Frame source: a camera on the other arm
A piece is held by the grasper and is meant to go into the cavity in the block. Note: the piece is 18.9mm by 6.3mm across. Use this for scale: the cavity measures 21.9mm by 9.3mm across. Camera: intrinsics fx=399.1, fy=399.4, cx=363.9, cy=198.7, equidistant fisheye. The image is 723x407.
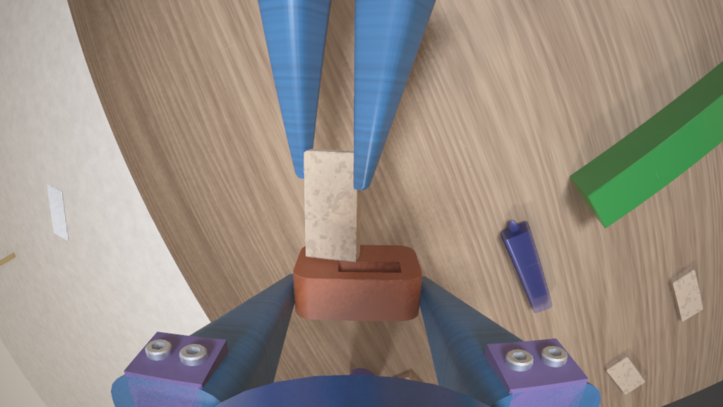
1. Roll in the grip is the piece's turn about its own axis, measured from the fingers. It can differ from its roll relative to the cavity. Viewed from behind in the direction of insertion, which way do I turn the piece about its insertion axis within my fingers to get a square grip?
Clockwise
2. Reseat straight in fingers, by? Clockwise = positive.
+17°
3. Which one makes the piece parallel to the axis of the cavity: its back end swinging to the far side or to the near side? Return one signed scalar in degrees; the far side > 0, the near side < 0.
0
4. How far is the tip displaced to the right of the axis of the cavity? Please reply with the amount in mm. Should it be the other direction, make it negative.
-13.2
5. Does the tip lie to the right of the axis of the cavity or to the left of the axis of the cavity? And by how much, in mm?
13.2 mm left
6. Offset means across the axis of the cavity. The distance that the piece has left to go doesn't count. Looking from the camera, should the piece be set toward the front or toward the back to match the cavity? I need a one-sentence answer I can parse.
It should be set toward the front.
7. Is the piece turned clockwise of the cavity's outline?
Yes.
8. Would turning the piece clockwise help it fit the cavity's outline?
No.
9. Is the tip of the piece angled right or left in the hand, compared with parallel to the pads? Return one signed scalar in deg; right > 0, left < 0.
2
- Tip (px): x=332, y=257
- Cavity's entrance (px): x=369, y=266
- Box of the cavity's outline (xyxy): [337, 261, 401, 272]
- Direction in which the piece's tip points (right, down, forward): [-0.02, 0.97, 0.25]
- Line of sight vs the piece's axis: 67°
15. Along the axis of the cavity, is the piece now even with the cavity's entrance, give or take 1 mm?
Yes
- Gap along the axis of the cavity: 0.6 mm
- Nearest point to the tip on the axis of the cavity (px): x=369, y=265
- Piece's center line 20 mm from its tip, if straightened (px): x=332, y=204
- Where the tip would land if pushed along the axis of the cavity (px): x=332, y=258
